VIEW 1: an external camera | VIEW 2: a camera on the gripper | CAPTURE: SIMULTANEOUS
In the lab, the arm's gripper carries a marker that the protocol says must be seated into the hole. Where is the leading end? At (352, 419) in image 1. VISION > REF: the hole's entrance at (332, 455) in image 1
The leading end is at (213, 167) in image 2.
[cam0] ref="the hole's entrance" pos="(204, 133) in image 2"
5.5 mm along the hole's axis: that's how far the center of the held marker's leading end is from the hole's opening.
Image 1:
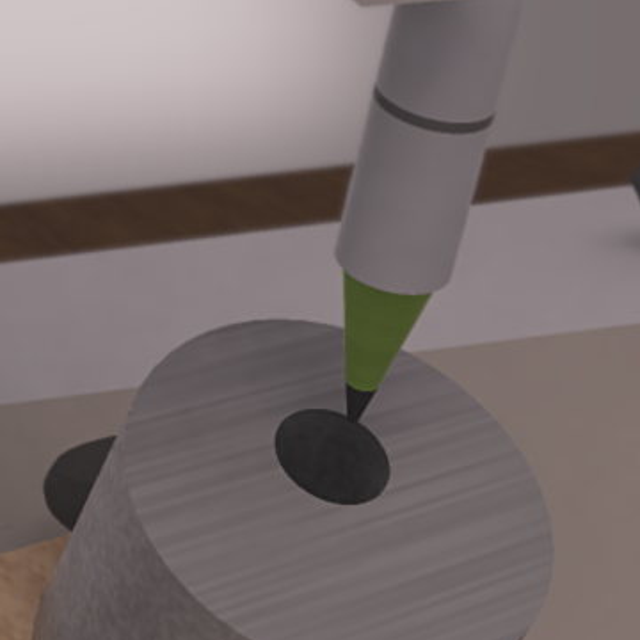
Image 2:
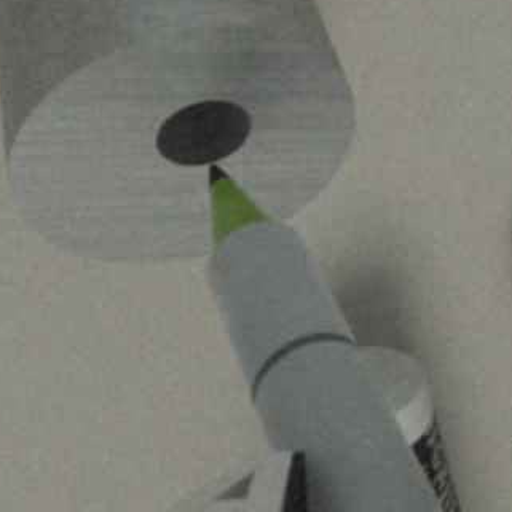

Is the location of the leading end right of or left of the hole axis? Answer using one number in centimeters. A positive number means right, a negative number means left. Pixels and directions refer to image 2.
0.00

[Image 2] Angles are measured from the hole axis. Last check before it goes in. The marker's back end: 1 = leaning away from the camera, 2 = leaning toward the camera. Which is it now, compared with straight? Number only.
2

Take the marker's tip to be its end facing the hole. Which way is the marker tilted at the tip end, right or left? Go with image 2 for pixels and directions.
Left

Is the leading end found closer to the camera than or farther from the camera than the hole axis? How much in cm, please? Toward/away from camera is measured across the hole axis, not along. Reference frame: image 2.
0.00 cm
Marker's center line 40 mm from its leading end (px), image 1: (444, 60)
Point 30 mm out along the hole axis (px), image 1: (446, 247)
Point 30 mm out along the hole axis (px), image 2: (260, 344)
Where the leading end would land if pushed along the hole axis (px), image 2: (204, 133)
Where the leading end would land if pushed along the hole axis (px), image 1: (332, 455)

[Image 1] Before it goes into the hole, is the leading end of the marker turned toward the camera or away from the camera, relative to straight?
toward

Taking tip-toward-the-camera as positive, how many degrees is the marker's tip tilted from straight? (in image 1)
9 degrees
